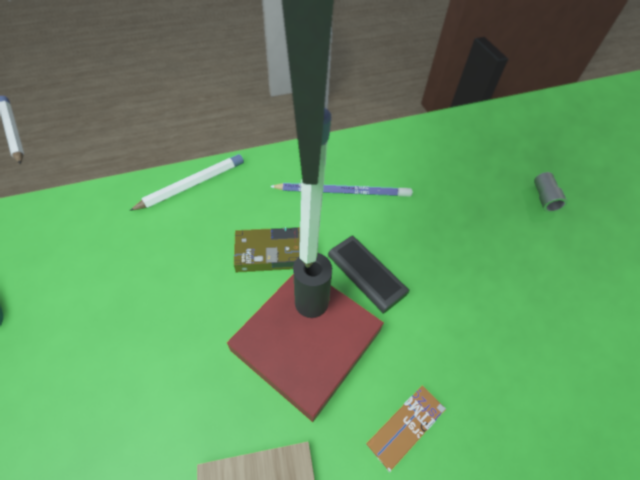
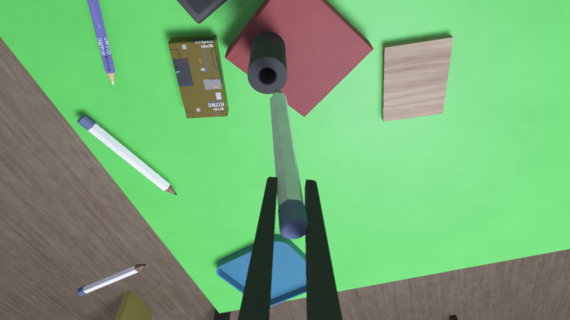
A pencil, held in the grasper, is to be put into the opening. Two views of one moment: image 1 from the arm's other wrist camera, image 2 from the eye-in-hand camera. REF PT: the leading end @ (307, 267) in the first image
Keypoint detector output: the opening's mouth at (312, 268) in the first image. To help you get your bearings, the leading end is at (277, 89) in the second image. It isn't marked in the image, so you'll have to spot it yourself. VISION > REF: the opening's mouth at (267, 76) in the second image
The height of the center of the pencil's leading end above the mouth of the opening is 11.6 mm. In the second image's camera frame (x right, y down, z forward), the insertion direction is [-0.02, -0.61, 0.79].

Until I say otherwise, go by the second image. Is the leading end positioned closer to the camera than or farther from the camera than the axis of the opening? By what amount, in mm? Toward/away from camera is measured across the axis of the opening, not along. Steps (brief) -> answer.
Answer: The second image: leading end at (277, 89), opening at (267, 76)
The first image: leading end at (307, 267), opening at (312, 268)
Let g be the gap along the axis, d the offset away from the second image's camera, and s the offset to the right in the second image
s ≈ 6.3 mm
In the second image it looks 7.5 mm out along the axis: 0.41 g + 0.91 d - 0.03 s = 7.5
In the first image it looks 0.5 mm out along the axis: 0.51 g - 0.02 d - 0.86 s = 0.5
Solving: g = 11.7 mm, d = 3.2 mm
Answer: 3.2 mm farther
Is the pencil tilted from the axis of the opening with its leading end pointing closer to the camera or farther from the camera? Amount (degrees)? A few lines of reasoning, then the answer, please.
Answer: If it were straight, the pencil would be seen about 26° from end-on
It's seen about 25° from end-on
Its back end leans 26 - 25 = 1° closer to the camera, so its leading end points farther from the camera
Answer: 1° farther
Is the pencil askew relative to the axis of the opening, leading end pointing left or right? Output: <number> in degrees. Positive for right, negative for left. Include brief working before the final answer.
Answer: Leading end at (277, 89)
50 mm back along its center line: (282, 132)
If it were straight, that would be at (277, 134)
The difference has a component of 4.9 px right
At about 2.0 px/mm, that's 4.9 / 2.0 = 2.4 mm
Its back end leans asin(2.4 / 50) = 3° that way, so its leading end points left
Answer: -3
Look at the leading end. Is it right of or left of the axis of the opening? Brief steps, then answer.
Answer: Leading end at (277, 89), opening at (267, 76)
Gap along the axis ≈ 11.6 mm
Pushed straight in, it lands at (277, 81)
Its miss has a component of 9.9 px right
Scale that way ≈ 1.58 px/mm
Offset = 9.9 / 1.58 = 6.3 mm
Answer: Right
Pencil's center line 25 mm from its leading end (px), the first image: (309, 245)
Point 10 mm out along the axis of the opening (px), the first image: (313, 260)
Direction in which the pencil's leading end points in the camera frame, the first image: [-0.05, 0.53, 0.84]
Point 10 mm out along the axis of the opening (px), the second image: (267, 83)
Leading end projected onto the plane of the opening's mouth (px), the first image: (307, 276)
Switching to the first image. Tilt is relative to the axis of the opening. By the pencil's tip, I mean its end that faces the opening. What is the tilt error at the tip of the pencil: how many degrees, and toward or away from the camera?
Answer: 3° away from the camera
